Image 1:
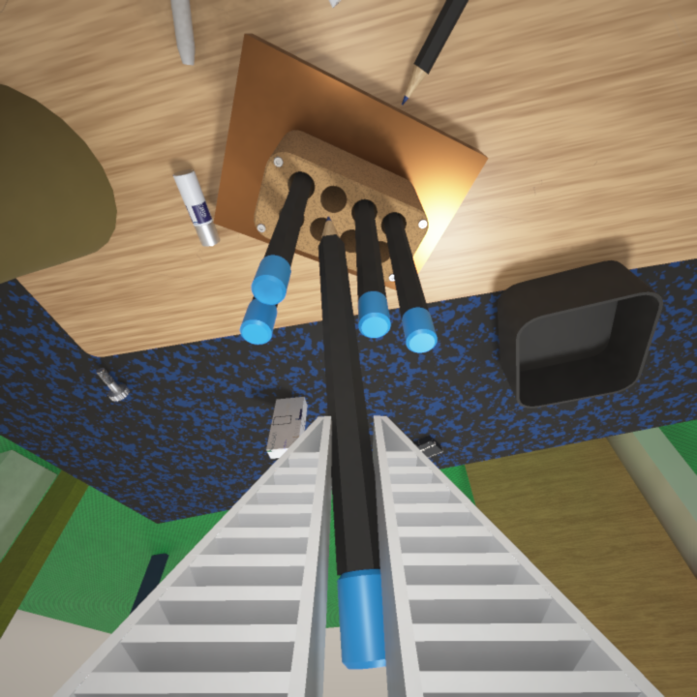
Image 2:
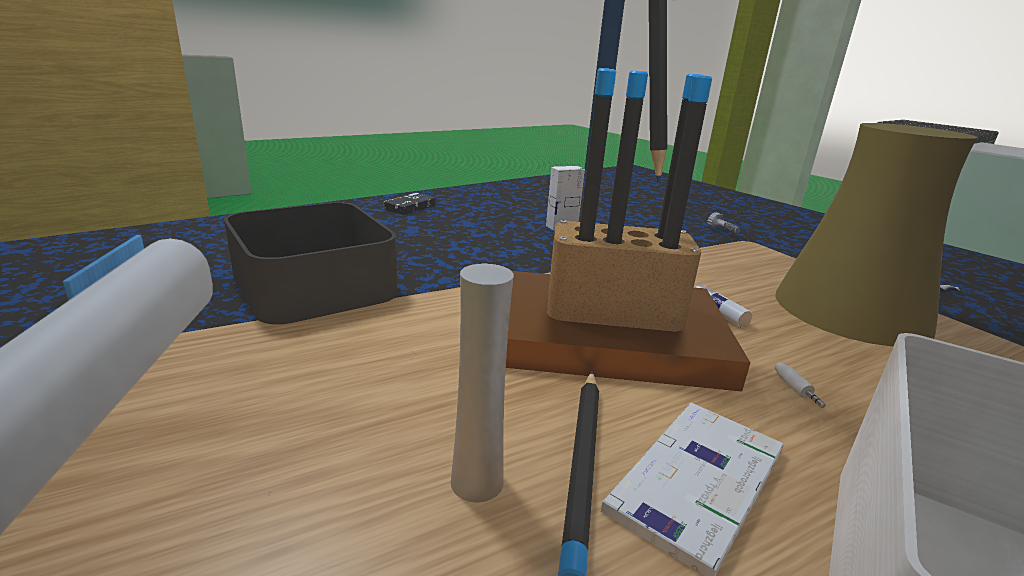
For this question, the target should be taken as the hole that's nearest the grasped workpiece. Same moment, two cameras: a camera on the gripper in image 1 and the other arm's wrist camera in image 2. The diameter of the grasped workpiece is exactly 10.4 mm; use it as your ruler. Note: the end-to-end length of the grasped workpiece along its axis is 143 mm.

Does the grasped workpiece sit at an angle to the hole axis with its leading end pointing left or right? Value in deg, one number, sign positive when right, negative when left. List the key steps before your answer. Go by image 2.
Leading end at [658, 183]
50 mm back along its center line: [658, 93]
If it were straight, that would be at [674, 93]
The difference has a component of 16.3 px left
At about 1.85 px/mm, that's 16.3 / 1.85 = 8.8 mm
Its rear end leans asin(8.8 / 50) = 10° that way, so its leading end points right
Answer: 10
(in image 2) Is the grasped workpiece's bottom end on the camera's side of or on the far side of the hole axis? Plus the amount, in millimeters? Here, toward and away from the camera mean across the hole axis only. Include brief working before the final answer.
Image 2: leading end at [658, 183], hole at [641, 242]
Image 1: leading end at [328, 217], hole at [333, 199]
Let g be the gap along the axis, d the offset away from image 2's camera, and s the offset to the right in image 2
s ≈ 3.9 mm
In image 2 it looks 35.7 mm out along the axis: 0.95 g + 0.31 d = 35.7
In image 1 it looks 7.2 mm out along the axis: 0.32 g + 0.85 d - 0.42 s = 7.2
Solving: g = 39.0 mm, d = -4.3 mm
Answer: camera's side, 4.3 mm
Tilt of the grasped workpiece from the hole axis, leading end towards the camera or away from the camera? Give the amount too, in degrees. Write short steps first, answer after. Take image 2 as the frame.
If it were straight, the grasped workpiece would be seen about 78° from end-on
It's seen about 84° from end-on
Its rear end leans 84 - 78 = 6° away from the camera, so its leading end points towards the camera
Answer: towards, 6 degrees
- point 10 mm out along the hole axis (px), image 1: [332, 206]
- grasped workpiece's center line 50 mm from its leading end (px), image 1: [336, 300]
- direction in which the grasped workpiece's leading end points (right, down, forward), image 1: [-0.09, -0.79, 0.61]
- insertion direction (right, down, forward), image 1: [0.00, -0.66, 0.75]
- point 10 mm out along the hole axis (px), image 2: [644, 227]
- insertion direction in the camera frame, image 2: [-0.06, 0.91, 0.41]
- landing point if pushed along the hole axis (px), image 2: [647, 246]
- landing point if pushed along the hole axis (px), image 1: [331, 187]
